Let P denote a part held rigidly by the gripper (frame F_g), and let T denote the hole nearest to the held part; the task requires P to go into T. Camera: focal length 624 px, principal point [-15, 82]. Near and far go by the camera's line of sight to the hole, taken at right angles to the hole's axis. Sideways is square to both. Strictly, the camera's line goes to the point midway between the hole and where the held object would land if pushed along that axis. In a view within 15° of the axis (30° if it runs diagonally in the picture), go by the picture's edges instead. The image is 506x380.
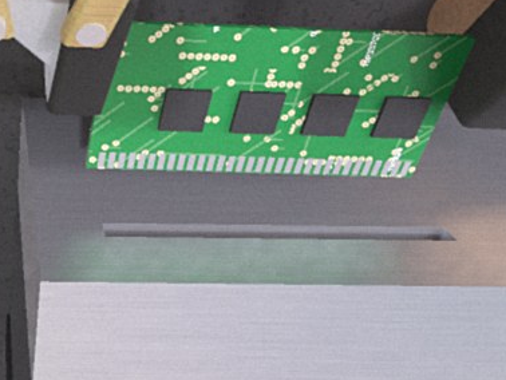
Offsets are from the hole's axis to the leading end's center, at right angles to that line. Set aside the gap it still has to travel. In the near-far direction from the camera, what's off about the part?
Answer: It's too far from the camera.
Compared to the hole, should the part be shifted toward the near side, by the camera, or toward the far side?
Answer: Toward the near side, 4.4 mm.
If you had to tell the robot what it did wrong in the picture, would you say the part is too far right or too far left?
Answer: I'd say it's too far left.
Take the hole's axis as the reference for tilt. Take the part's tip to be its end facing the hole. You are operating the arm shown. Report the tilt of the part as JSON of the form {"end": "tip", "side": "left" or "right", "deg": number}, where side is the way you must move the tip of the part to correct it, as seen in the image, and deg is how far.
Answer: {"end": "tip", "side": "right", "deg": 2}
